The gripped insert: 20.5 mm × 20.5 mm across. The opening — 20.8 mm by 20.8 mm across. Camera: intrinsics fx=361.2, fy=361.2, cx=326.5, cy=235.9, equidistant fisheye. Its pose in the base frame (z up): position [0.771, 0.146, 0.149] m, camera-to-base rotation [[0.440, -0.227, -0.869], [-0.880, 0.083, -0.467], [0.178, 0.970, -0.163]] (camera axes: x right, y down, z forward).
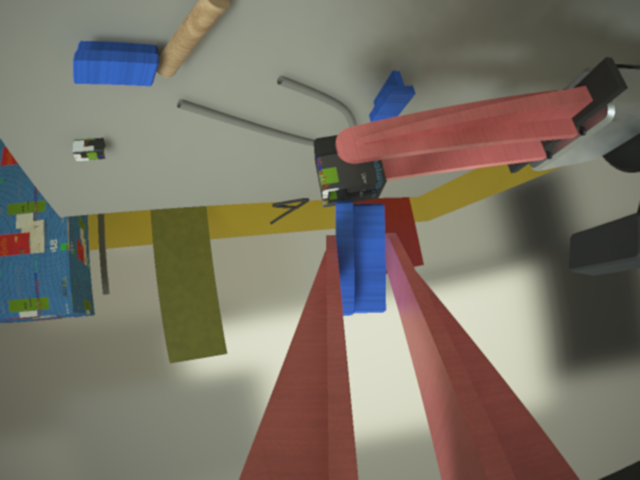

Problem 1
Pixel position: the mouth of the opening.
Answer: (353, 194)

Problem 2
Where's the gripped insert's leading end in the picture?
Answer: (360, 204)

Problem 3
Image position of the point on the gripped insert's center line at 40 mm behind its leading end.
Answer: (361, 297)

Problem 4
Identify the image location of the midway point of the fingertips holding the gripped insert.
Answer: (359, 244)

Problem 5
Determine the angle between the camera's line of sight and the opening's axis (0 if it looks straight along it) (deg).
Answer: 74.3 deg

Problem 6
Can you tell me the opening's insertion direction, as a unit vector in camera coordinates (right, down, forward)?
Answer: [-0.18, -0.97, 0.17]

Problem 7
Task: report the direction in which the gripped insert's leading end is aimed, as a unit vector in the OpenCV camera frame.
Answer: [-0.01, -1.00, 0.09]

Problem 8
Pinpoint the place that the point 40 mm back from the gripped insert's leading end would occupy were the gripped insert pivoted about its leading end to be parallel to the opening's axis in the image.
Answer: (378, 295)

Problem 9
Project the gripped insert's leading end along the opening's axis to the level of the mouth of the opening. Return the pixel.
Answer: (358, 194)

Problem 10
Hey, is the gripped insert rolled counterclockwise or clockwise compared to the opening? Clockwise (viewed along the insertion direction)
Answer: Counterclockwise

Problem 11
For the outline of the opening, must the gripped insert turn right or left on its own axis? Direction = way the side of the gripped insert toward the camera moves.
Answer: Right

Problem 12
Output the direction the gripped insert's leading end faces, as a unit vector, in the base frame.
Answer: [0.15, -0.11, -0.98]

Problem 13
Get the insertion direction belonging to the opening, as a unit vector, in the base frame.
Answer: [-0.01, -0.01, -1.00]

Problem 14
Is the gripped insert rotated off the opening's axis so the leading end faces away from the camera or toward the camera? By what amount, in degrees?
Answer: Toward, 4.0 deg

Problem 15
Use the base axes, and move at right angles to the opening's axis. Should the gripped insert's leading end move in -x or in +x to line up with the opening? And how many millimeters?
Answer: -x, 1.1 mm

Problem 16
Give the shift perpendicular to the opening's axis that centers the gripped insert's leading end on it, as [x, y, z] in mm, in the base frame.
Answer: [-1.1, 1.9, 0.0]

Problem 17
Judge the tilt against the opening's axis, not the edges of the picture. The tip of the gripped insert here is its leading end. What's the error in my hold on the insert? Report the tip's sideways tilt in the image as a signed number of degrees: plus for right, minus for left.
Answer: 10.1°

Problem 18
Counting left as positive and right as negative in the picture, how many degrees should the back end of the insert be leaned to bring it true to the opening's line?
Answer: -10.1°
